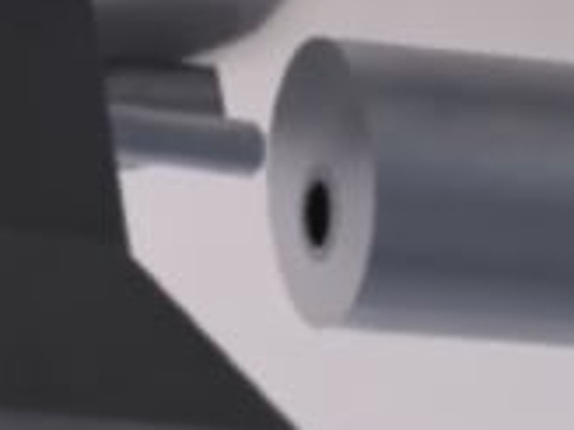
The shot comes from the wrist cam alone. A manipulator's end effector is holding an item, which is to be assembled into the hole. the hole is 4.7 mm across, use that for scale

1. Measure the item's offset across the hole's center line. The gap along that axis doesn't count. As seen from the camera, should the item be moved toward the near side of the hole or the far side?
near

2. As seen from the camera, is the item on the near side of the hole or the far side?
far

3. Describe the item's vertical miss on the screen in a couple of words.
Too far up

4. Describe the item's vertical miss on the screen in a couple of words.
Too far up

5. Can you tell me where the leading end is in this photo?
x=259, y=150

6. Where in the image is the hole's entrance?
x=318, y=213

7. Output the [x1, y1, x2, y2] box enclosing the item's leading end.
[252, 131, 266, 170]

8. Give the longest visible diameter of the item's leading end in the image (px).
40 px

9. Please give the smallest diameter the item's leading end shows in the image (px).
14 px

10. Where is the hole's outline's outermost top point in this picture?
x=318, y=178

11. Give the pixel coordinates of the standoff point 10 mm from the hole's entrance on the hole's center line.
x=180, y=200

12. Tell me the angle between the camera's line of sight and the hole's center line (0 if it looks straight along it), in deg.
68.0°

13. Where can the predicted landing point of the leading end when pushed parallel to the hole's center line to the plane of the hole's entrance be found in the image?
x=305, y=155
